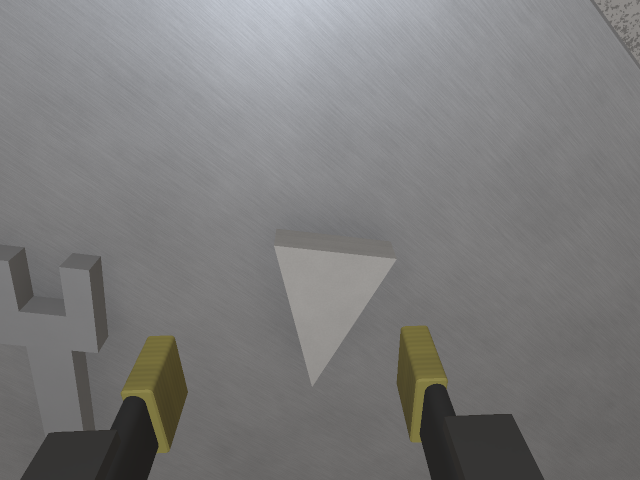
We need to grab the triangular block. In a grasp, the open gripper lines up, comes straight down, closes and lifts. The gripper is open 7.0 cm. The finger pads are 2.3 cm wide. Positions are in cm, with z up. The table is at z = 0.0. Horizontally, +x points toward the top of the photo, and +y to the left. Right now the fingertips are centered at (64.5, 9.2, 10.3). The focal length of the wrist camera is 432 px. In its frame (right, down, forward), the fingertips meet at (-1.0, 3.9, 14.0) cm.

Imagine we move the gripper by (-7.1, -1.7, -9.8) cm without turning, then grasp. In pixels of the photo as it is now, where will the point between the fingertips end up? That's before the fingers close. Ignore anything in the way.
(328, 332)

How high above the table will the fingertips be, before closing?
0.6 cm

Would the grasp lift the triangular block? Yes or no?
Yes
